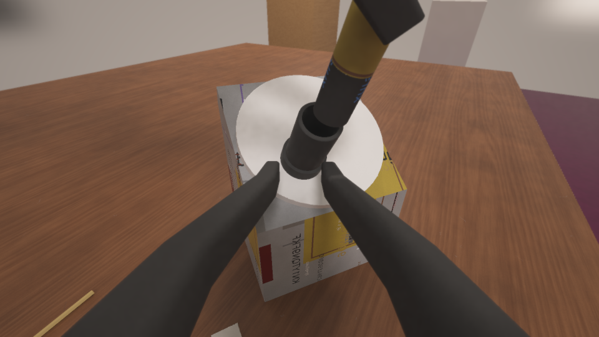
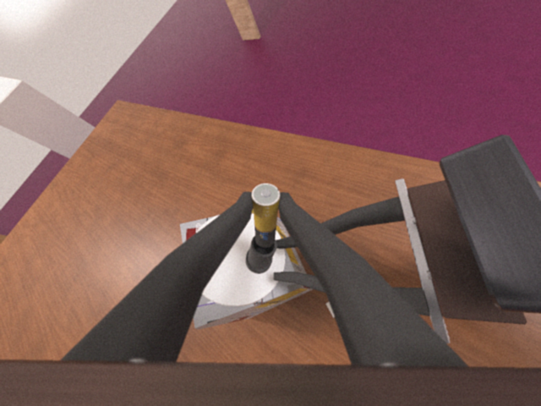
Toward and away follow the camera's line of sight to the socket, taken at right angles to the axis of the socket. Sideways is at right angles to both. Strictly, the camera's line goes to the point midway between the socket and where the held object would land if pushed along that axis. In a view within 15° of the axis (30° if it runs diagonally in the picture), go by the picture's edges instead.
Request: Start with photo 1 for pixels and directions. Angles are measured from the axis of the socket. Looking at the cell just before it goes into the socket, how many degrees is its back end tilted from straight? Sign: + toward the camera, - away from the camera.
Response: -8°
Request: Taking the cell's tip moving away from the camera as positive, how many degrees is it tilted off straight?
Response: -8°
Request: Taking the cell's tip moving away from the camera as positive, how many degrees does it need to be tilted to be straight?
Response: 8°
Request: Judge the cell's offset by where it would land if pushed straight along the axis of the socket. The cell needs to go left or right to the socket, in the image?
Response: Left
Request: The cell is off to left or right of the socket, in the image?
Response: Right
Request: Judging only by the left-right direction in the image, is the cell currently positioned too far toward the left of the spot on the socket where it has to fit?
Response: No
